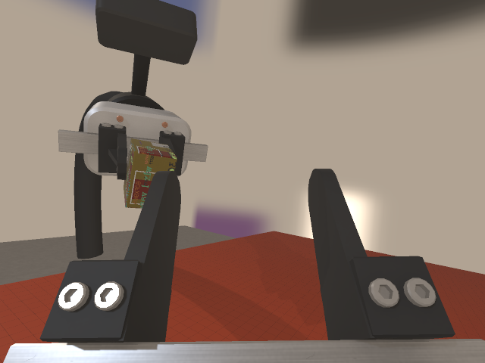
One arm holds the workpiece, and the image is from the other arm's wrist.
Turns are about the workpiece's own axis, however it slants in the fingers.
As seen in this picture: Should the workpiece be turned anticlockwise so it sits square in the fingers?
yes
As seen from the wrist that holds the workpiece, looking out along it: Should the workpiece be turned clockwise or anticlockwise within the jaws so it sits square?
clockwise
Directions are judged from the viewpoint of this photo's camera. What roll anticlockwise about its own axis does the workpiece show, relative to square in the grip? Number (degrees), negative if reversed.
-5
